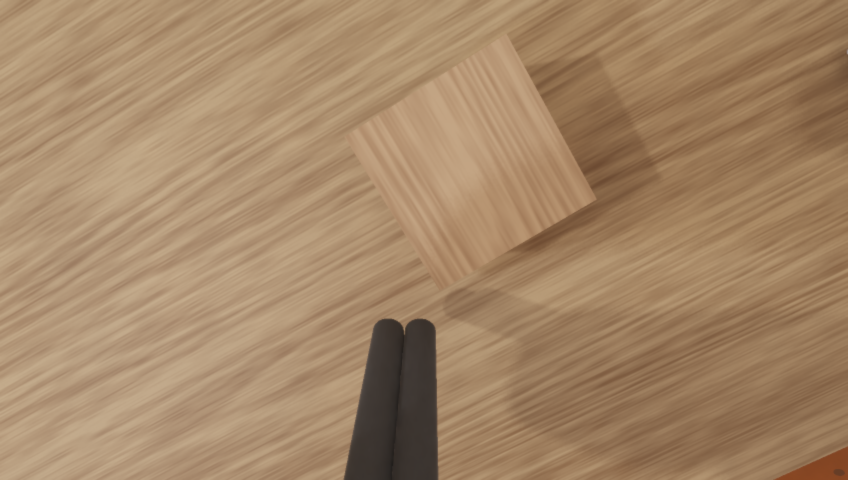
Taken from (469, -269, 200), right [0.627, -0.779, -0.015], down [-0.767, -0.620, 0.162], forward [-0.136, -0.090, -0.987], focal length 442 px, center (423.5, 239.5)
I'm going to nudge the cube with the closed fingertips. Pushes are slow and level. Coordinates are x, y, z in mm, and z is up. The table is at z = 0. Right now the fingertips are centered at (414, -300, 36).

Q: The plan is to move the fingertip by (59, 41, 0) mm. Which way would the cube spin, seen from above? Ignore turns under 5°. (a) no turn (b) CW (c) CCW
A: b
